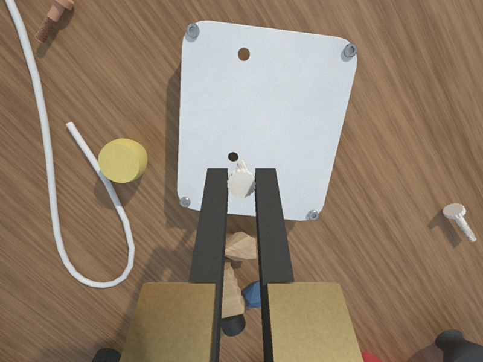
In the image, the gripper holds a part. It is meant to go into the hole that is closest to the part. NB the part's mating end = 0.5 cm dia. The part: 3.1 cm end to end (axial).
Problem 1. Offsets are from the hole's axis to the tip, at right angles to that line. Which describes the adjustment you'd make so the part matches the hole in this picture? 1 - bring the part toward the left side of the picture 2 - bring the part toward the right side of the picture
1
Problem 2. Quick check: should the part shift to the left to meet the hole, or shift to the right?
It should shift to the left.
